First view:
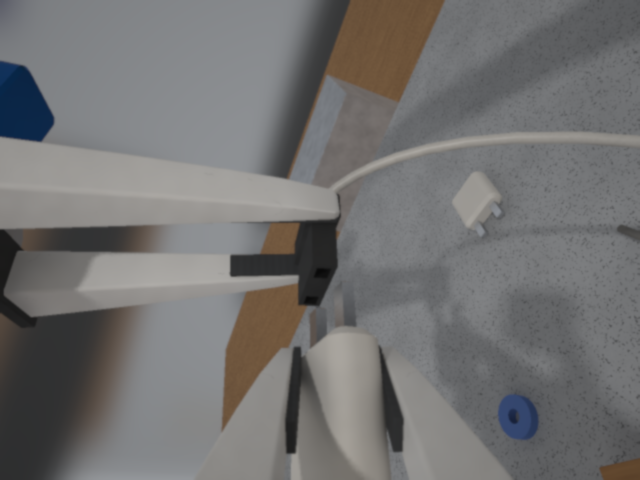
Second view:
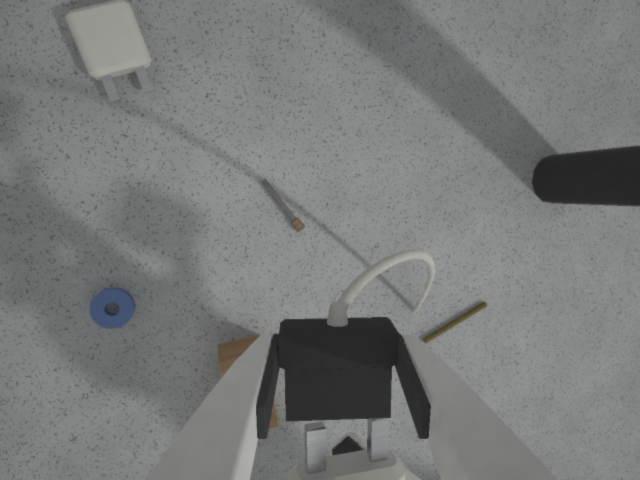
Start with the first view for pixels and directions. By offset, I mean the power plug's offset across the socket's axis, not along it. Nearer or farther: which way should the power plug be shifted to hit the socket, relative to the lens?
Farther

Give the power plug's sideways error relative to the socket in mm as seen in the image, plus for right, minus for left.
+5 mm

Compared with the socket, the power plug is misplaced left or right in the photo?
Right

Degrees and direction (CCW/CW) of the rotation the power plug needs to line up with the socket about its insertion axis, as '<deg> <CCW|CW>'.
11 CCW

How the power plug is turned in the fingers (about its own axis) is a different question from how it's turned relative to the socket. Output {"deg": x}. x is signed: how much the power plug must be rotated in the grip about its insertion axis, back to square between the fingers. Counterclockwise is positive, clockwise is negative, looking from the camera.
{"deg": 22}
